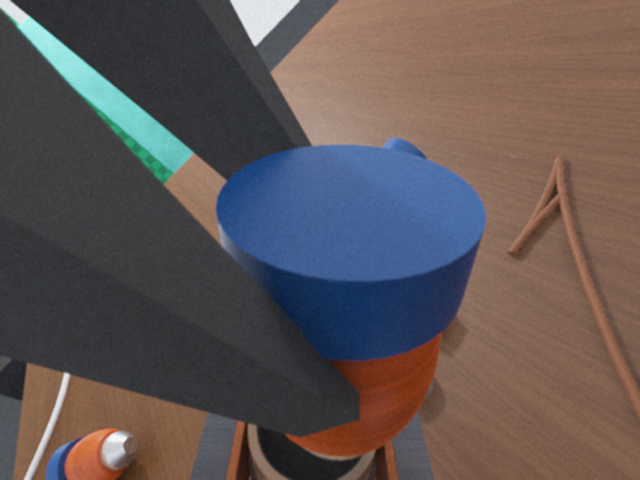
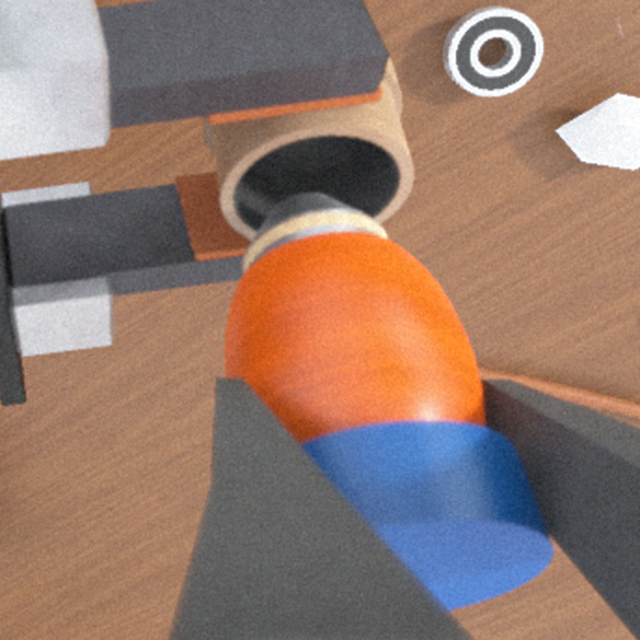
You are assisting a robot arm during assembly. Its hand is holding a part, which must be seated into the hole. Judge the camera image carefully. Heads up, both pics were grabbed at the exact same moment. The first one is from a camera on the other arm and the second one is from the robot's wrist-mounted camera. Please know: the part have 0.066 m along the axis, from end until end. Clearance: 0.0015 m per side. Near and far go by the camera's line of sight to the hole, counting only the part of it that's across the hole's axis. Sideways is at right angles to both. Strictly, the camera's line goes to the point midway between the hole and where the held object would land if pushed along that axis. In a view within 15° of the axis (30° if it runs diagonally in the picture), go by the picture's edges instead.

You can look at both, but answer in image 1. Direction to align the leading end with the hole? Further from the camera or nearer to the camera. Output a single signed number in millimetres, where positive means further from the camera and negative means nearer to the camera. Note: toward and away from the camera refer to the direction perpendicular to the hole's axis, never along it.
1.2
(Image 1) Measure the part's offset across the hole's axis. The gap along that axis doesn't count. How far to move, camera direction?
1.2 mm away from the camera.
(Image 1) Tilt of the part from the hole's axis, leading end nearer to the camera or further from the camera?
Nearer
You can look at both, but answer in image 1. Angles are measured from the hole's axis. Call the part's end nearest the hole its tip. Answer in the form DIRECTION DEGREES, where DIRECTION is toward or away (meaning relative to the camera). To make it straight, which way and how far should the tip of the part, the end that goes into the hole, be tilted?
away 3
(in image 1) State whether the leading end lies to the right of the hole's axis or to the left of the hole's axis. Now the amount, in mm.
Right, 5.6 mm
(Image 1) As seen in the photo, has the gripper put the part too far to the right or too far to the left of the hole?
It has put it too far to the right.
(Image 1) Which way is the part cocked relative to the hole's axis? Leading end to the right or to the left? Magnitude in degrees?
Right, 1°
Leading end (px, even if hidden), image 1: (335, 427)
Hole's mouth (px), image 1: (313, 422)
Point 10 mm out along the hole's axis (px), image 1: (313, 401)
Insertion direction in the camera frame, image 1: [-0.02, 0.78, 0.63]
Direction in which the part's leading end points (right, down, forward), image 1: [-0.01, 0.81, 0.58]
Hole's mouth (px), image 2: (315, 191)
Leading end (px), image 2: (302, 213)
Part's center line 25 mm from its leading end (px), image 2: (333, 329)
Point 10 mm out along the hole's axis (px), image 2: (324, 236)
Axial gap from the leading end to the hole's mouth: 0.4 mm
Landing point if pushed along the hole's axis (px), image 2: (301, 211)
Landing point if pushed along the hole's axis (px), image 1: (335, 428)
